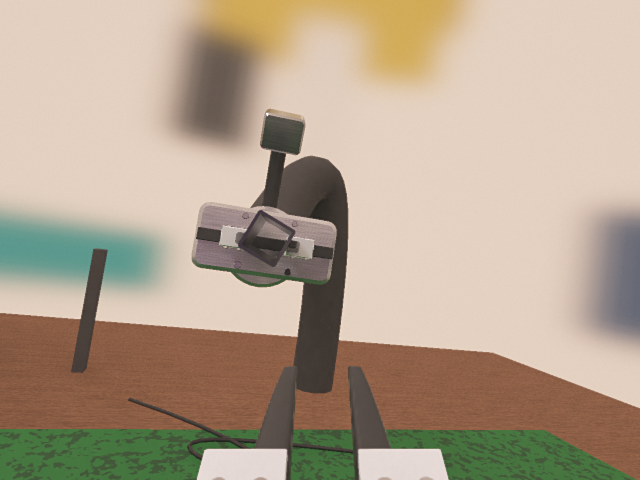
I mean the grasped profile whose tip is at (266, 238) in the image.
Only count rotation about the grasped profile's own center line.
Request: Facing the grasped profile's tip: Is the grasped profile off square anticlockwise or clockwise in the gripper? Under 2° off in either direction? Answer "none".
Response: Clockwise
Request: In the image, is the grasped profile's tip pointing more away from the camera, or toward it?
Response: Toward
